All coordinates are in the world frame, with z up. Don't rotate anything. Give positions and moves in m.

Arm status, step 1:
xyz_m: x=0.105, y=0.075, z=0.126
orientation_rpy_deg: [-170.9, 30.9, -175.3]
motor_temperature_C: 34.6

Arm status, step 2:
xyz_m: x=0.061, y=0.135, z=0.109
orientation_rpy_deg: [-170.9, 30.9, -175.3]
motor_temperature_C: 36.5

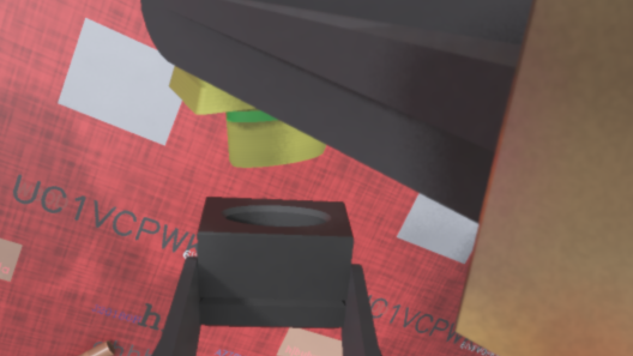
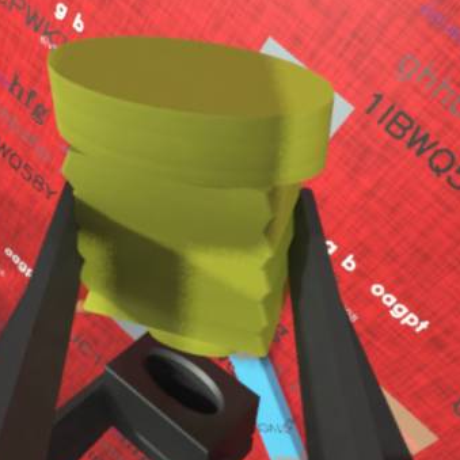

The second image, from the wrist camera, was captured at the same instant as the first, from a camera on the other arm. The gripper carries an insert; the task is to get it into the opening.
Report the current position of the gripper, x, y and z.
x=0.061, y=0.135, z=0.109
